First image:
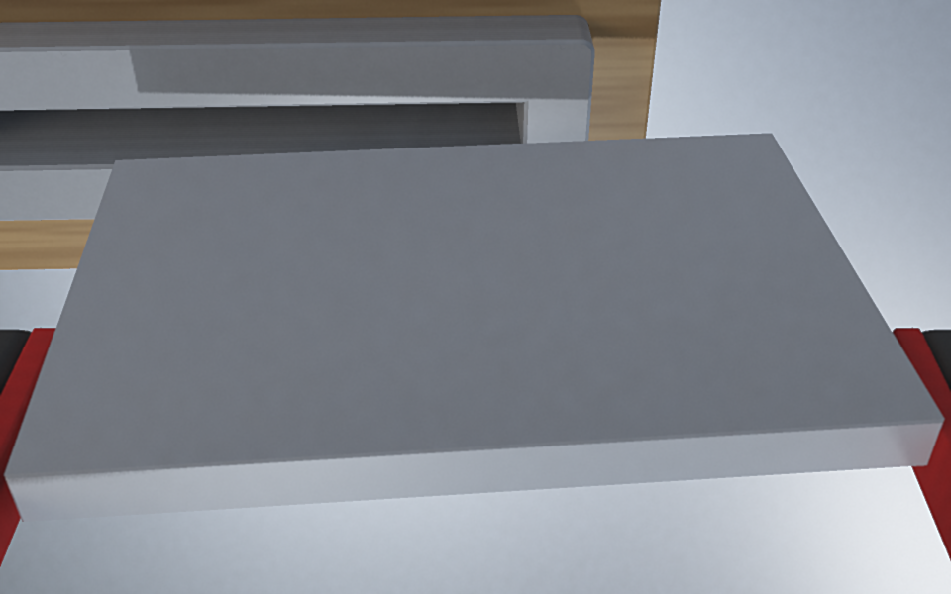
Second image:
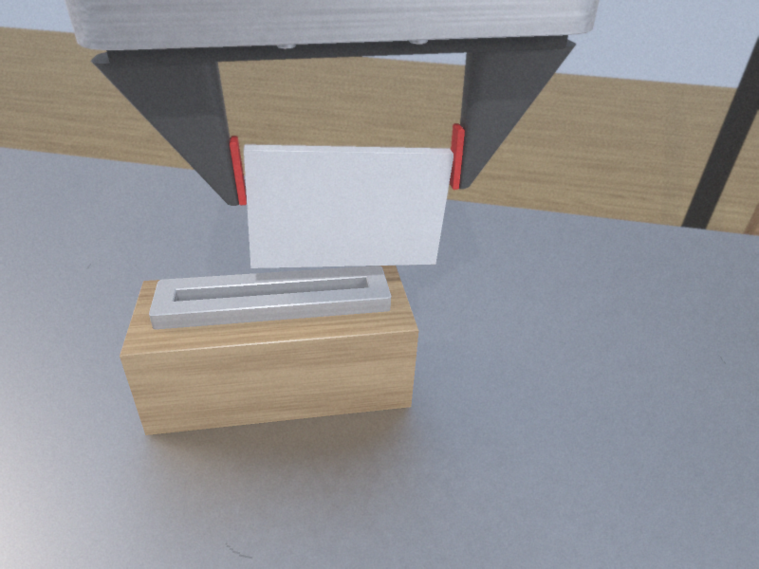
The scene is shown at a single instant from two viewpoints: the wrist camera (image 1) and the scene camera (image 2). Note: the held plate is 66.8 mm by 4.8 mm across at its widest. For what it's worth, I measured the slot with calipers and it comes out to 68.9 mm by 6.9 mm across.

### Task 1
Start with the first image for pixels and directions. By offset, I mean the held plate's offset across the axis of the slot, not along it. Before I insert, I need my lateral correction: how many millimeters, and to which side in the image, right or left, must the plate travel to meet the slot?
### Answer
25 mm, left
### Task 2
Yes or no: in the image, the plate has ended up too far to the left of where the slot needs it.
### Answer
No
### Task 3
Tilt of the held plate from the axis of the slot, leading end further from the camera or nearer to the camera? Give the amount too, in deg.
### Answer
1° further
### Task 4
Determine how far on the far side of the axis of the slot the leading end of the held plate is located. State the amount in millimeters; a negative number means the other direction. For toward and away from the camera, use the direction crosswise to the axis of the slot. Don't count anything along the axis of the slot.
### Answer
-6
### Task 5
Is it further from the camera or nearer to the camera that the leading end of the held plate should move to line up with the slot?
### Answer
Further
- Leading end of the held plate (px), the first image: [450, 166]
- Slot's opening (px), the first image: [208, 137]
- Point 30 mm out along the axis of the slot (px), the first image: [153, 310]
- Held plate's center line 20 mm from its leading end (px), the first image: [464, 281]
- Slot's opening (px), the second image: [273, 288]
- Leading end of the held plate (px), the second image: [345, 263]
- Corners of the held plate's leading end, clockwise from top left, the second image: [251, 261], [432, 257], [435, 264], [250, 268]
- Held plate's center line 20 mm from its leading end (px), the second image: [348, 213]
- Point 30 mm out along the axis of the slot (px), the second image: [266, 214]
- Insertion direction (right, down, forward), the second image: [-0.04, 0.81, 0.58]
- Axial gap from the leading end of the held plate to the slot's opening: 8 mm
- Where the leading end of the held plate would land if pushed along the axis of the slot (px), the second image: [345, 281]
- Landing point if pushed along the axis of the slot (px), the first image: [449, 125]
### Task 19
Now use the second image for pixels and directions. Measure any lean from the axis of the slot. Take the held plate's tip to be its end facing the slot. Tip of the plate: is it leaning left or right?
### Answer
Left.
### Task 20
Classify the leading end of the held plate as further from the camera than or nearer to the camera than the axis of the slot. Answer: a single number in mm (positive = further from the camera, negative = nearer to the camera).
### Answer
+2
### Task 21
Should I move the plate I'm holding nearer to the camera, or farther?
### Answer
I should move it nearer.
